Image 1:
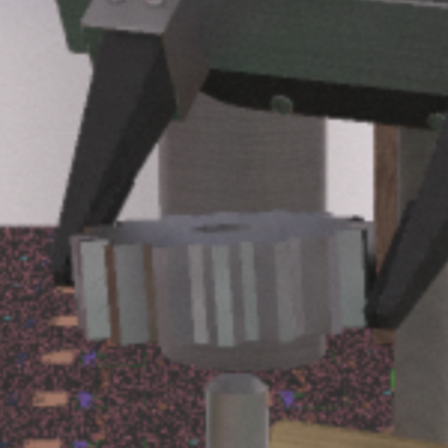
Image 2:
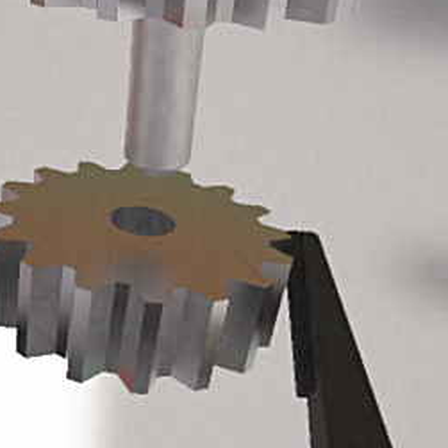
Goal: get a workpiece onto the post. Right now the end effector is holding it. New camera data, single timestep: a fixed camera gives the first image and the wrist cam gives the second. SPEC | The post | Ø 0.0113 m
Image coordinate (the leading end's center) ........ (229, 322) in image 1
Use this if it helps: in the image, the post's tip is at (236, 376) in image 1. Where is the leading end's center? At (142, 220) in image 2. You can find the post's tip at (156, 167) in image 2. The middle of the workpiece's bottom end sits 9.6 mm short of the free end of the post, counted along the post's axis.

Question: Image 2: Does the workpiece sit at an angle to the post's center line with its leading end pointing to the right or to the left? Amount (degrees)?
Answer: Right, 3.7 deg

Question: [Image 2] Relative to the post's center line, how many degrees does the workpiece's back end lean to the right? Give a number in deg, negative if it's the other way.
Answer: -3.7

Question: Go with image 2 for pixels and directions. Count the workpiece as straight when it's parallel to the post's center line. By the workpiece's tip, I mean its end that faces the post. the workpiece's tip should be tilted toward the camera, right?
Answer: yes

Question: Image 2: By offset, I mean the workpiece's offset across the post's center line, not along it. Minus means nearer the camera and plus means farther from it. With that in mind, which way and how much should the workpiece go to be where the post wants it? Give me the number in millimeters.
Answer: +1 mm

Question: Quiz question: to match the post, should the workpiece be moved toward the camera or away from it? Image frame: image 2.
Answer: Away from it
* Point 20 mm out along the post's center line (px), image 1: (235, 267)
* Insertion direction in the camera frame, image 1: [-0.03, 0.95, 0.30]
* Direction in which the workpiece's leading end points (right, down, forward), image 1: [0.03, 0.96, 0.26]
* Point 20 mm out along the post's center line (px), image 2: (147, 268)
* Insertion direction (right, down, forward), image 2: [0.07, -0.85, -0.52]
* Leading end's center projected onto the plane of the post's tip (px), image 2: (146, 170)
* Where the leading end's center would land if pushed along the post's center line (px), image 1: (230, 374)

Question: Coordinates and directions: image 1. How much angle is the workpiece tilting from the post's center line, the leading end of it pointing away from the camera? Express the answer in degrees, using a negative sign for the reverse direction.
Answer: -2.6

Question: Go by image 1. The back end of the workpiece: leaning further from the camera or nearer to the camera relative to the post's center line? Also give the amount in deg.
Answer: Further, 2.6 deg
